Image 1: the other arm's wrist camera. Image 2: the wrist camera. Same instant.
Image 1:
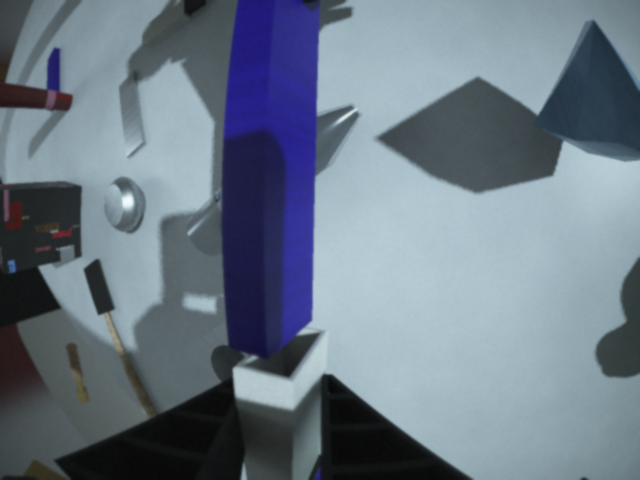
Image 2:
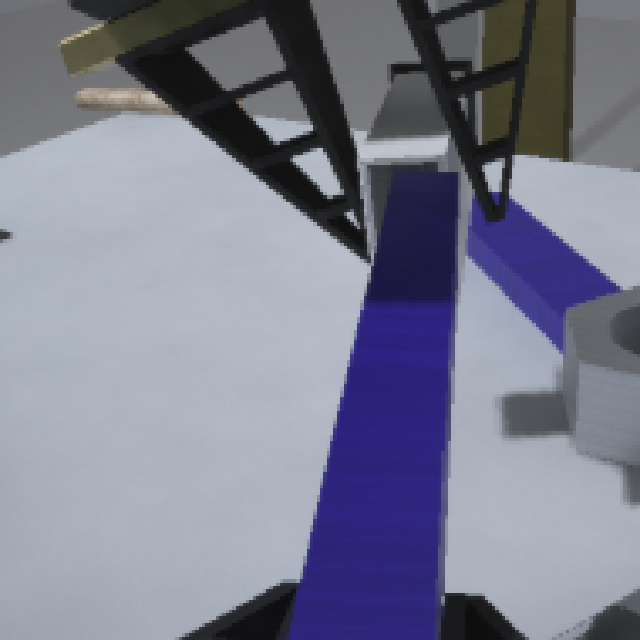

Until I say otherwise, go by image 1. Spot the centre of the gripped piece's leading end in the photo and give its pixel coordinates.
(274,333)

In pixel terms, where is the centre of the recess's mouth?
(286,347)

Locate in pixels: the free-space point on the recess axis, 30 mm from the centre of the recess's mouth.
(290,203)

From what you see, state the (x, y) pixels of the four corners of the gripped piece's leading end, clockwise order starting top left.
(228,348), (279,314), (312,320), (267,360)

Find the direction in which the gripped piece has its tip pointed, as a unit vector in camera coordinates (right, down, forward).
[-0.02, 0.99, 0.14]

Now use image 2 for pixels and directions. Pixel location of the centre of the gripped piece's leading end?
(426,239)

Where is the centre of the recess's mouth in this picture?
(409,234)

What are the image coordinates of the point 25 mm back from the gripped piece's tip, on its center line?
(415,325)

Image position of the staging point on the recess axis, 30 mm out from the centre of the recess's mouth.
(383,338)

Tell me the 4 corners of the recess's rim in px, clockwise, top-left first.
(367,165), (437,161), (450,299), (383,301)

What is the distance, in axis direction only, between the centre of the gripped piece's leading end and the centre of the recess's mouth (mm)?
2.8

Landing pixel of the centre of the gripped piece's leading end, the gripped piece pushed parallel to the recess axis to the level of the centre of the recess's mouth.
(428,231)

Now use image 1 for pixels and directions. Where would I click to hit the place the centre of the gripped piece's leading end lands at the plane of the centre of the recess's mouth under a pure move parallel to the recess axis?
(274,345)

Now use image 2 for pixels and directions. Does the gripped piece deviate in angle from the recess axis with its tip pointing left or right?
Left

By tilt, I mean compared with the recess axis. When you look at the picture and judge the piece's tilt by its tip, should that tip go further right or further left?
The tip should go further right.

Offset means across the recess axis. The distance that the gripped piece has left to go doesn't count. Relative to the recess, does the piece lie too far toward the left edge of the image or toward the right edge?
It lies too far toward the right edge.

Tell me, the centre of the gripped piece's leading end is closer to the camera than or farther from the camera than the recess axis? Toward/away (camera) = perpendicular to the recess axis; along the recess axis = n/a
Closer

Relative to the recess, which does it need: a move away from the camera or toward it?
away

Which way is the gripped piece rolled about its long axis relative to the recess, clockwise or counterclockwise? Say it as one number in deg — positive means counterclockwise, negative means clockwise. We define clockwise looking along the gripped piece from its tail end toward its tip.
-6

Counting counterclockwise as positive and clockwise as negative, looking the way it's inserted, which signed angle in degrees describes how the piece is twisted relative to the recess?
-6°
